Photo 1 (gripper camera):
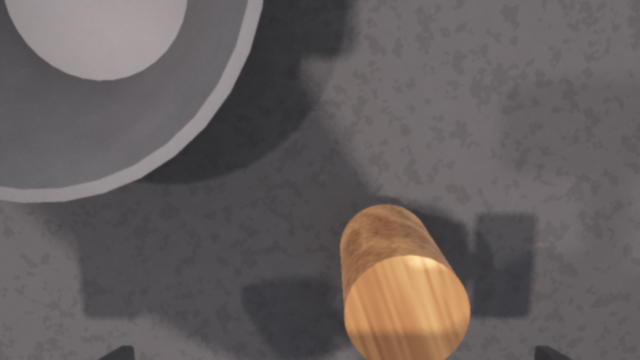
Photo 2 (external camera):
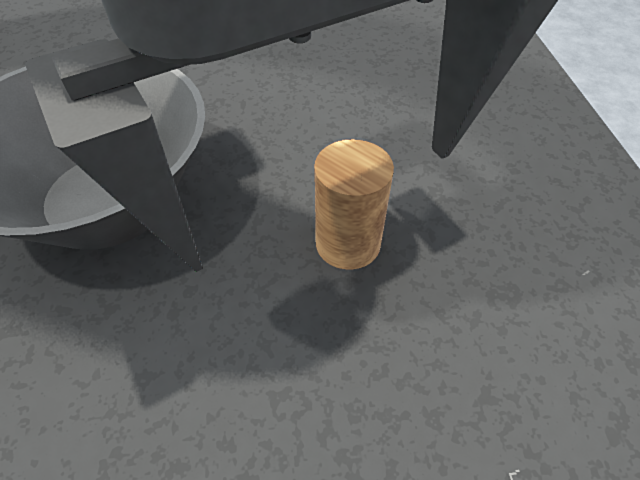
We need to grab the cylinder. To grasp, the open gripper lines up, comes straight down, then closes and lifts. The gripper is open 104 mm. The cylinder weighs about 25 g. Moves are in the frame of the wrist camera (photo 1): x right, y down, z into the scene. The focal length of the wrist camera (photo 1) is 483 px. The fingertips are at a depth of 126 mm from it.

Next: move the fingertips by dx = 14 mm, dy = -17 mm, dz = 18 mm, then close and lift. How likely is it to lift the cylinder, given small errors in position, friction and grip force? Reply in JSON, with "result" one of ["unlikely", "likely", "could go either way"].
{"result": "likely"}

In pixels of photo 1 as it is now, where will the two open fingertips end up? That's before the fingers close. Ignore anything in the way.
[205, 277] and [555, 276]
